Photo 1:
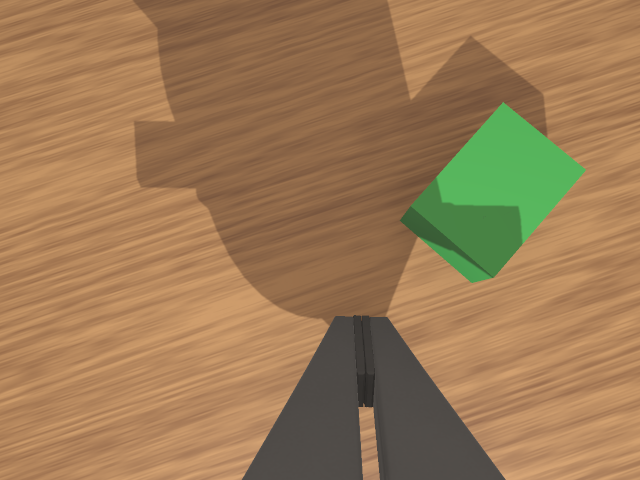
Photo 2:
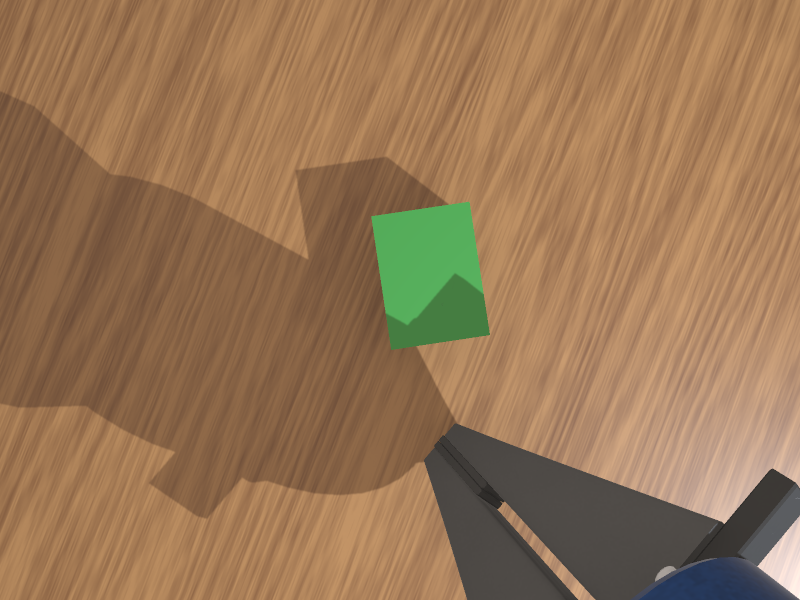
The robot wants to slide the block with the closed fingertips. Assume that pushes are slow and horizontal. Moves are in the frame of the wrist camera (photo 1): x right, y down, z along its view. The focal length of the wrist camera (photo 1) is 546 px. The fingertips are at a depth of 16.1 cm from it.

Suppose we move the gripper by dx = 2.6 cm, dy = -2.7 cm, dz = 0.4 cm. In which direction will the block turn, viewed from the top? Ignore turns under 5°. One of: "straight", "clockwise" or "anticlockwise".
straight
